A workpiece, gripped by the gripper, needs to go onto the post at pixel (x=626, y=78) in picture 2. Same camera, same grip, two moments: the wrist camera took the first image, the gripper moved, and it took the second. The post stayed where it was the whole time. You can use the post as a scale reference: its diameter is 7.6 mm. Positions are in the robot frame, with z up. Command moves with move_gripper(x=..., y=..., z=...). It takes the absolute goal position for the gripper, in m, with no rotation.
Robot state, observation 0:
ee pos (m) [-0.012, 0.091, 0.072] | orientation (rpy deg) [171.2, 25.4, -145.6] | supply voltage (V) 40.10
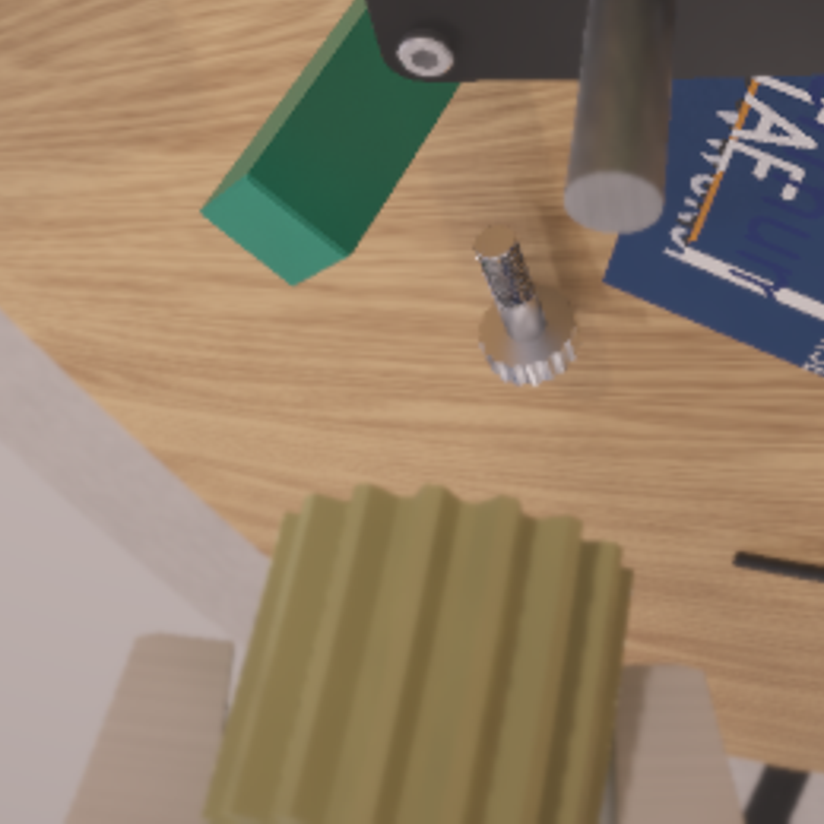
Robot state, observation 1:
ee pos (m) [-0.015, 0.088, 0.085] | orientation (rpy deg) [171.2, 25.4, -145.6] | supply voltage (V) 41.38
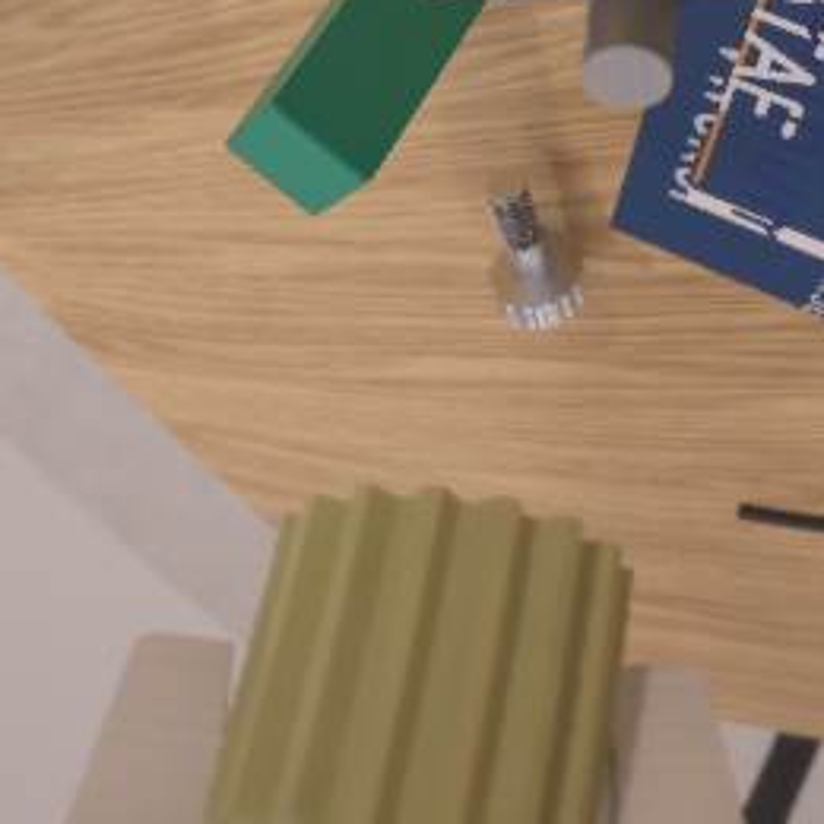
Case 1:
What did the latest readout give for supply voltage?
41.38 V
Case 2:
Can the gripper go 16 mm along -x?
move_gripper(x=-0.031, y=0.088, z=0.085)
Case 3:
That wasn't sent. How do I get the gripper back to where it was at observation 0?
move_gripper(x=-0.012, y=0.091, z=0.072)
